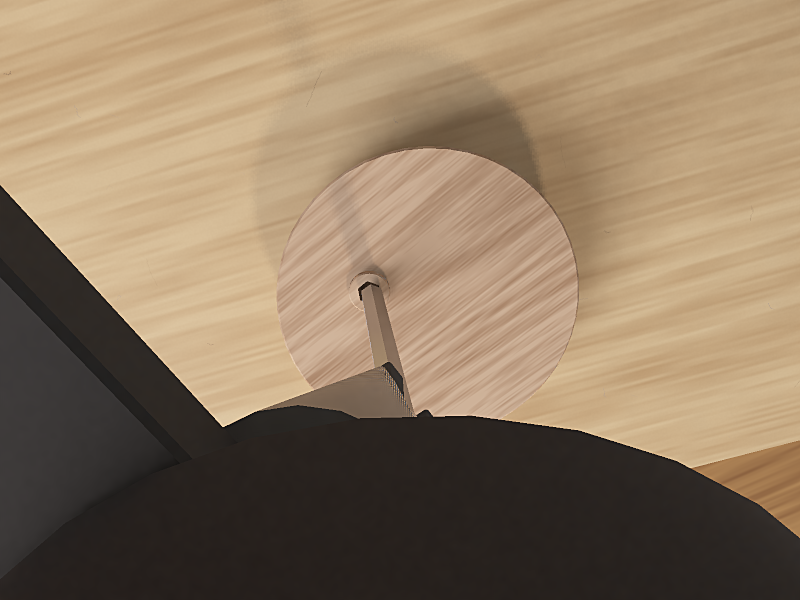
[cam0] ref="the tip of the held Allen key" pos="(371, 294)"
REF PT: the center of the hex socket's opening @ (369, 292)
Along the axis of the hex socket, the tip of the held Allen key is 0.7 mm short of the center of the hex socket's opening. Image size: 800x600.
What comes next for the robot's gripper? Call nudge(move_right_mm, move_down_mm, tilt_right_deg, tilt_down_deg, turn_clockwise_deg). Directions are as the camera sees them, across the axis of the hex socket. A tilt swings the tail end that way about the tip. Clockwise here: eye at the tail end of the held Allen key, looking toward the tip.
nudge(-0.8, -0.3, -7, -10, -3)

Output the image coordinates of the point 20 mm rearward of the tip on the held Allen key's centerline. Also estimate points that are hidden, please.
(377, 322)

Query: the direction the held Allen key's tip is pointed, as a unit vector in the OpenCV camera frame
[-0.14, -0.42, 0.90]

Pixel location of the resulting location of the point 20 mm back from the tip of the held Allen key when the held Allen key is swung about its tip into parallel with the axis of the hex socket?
(369, 312)

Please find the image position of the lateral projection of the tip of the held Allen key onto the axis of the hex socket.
(369, 293)

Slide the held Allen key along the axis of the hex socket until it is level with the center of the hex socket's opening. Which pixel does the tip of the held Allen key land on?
(371, 293)
